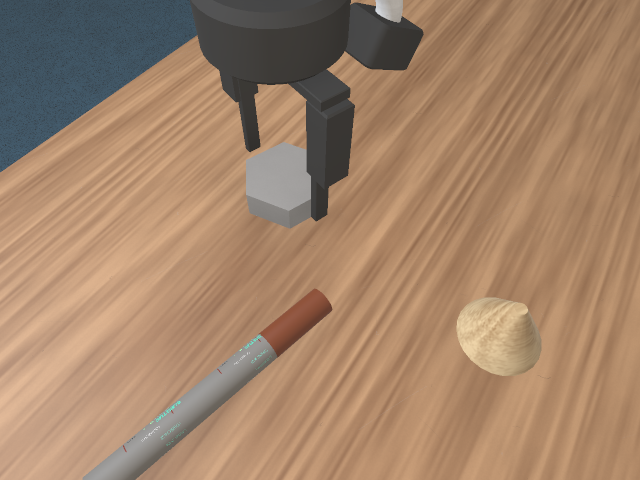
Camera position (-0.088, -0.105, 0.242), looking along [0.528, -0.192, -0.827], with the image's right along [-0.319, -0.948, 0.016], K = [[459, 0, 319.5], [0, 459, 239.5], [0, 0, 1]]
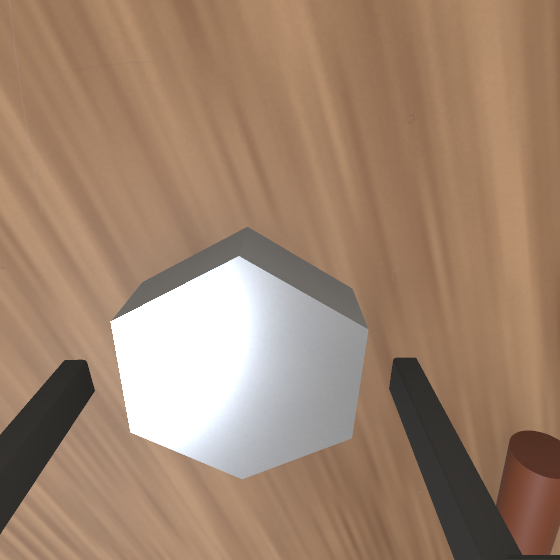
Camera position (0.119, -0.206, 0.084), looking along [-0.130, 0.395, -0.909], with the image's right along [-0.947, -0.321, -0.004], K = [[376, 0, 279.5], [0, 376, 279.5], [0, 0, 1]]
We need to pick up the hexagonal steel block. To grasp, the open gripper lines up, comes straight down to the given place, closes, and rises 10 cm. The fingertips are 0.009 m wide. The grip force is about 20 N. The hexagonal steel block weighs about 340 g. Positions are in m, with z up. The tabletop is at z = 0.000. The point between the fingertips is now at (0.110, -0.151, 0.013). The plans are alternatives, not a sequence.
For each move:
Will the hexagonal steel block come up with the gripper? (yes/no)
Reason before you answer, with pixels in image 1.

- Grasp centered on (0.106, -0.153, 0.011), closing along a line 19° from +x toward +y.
Open fingertips: (260, 156) and (322, 219)
Their height above the table: 0.011 m
Way in: clear.
The fingers overlap it by 0.008 m from their tips.
Width at the pads: 0.051 m
Once gripped, the pads press on it head-on.
Weight: about 340 g
Center of mass: (286, 184), 0.000 m horizontally from the middle of where it's gripped
The pads can hold that.
Answer: yes

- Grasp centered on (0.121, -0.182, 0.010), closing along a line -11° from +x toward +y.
Open fingertips: (317, 127) and (331, 200)
Their height above the table: 0.010 m
Way in: clear.
The fingers overlap it by 0.009 m from their tips.
They only catch its edge, so the first finger pushes it aside.
Answer: no

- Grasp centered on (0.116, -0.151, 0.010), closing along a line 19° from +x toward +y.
Open fingertips: (254, 147) and (314, 209)
Their height above the table: 0.010 m
Way in: clear.
The fingers overlap it by 0.009 m from their tips.
Width at the pads: 0.051 m
Once gripped, the pads press on it head-on.
Weight: about 340 g
Center of mass: (286, 184), 0.001 m horizontally from the middle of where it's gripped
The pads can hold that.
Answer: yes

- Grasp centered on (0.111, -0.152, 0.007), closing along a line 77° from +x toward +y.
Open fingertips: (234, 188) and (337, 181)
Their height above the table: 0.007 m
Way in: clear.
The fingers overlap it by 0.011 m from their tips.
Width at the pads: 0.051 m
Once gripped, the pads press on it head-on.
Weight: about 340 g
Center of mass: (286, 184), 0.001 m horizontally from the middle of where it's gripped
The pads can hold that.
Answer: yes

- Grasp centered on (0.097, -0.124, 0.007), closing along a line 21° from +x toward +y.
Open fingertips: (222, 180) and (283, 246)
Their height above the table: 0.007 m
Way in: clear.
The fingers overlap it by 0.012 m from their tips.
They meet a corner or a slope.
That's too steep for friction to hold.
Answer: no

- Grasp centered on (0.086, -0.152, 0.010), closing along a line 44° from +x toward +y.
Open fingertips: (251, 191) and (346, 231)
Their height above the table: 0.010 m
Way in: a finger hits the hexagonal steel block at (246, 177).
Answer: no

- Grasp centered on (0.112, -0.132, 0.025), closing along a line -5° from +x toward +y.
Open fingertips: (246, 135) and (263, 214)
Their height above the table: 0.025 m
Way in: clear.
Between the pads: nothing. They close 0.007 m short of it.
Answer: no

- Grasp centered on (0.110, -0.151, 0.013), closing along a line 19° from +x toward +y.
Open fingertips: (255, 150) and (316, 213)
Their height above the table: 0.013 m
Way in: clear.
The fingers overlap it by 0.006 m from their tips.
Width at the pads: 0.051 m
Once gripped, the pads press on it head-on.
Weight: about 340 g
Center of mass: (286, 184), 0.001 m horizontally from the middle of where it's gripped
The pads can hold that.
Answer: yes
